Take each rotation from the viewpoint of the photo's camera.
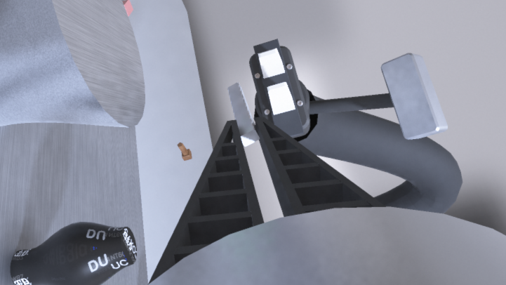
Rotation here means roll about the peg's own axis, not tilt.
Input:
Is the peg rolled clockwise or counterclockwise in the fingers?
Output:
Counterclockwise
